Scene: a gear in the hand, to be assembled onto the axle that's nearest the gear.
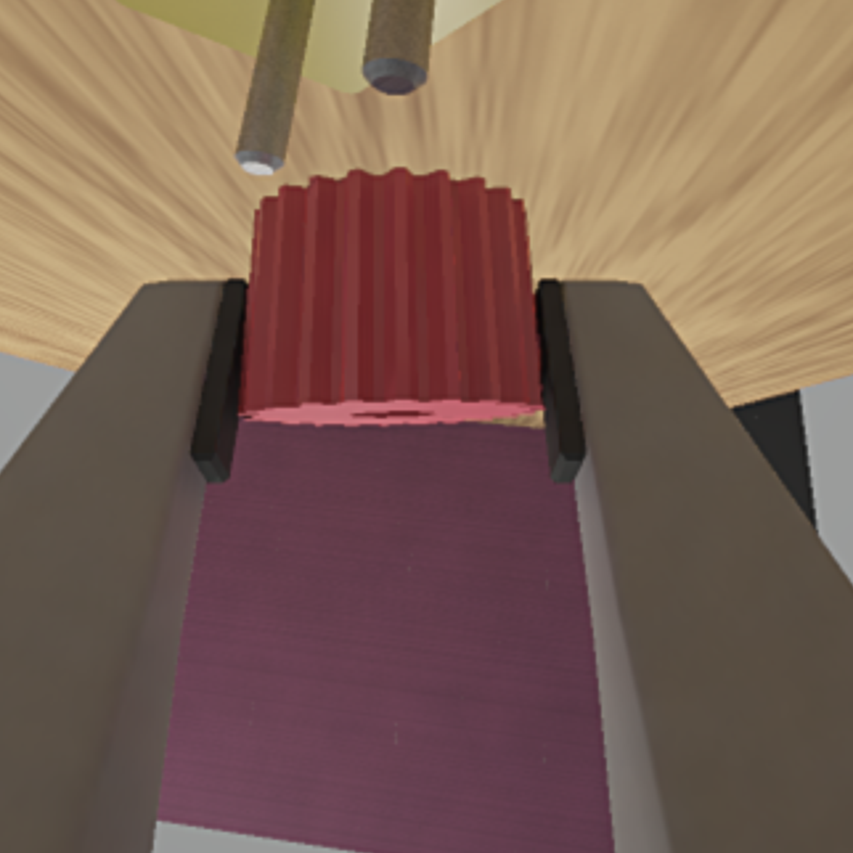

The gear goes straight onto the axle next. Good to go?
Not yet. Tilt the gear's tail end 6.8° to the left, pivoting on its leading end. Move the gear 1.4 mm to the left and 9.5 mm nearer to the camera. Then guide it straight on.
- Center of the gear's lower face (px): (391, 218)
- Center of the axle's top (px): (393, 86)
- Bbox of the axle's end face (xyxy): [372, 75, 414, 95]
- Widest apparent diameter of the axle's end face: 42 px
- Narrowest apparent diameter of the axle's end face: 20 px
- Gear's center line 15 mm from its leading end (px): (392, 370)
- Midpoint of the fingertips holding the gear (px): (393, 292)
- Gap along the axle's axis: 10.3 mm
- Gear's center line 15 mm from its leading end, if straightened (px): (373, 370)
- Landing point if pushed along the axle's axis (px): (402, 127)
